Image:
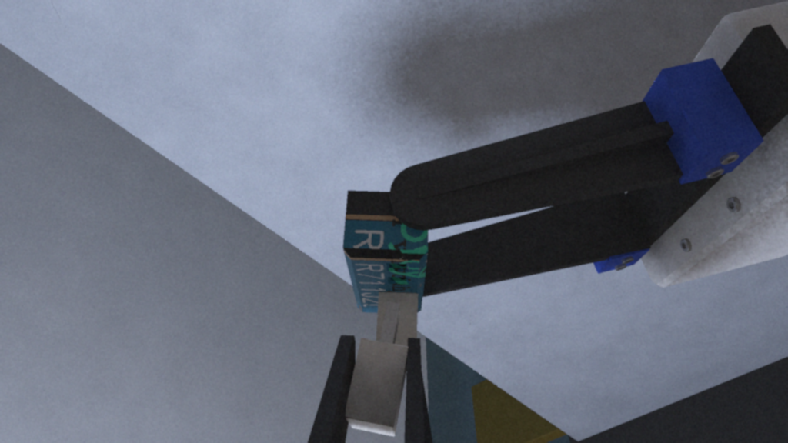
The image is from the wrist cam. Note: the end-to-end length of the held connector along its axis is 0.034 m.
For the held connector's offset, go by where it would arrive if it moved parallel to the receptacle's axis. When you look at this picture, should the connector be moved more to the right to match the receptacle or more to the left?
right
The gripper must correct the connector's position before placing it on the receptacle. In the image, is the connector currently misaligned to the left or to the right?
To the left
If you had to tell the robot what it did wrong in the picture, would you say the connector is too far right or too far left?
I'd say it's too far left.
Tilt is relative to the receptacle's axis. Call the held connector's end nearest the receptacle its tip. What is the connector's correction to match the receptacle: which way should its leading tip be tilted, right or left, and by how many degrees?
Left, 8.4 degrees
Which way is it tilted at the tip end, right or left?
right
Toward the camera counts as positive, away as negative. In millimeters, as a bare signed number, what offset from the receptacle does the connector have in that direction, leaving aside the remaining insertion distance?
-1.6
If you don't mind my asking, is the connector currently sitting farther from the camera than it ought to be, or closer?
farther
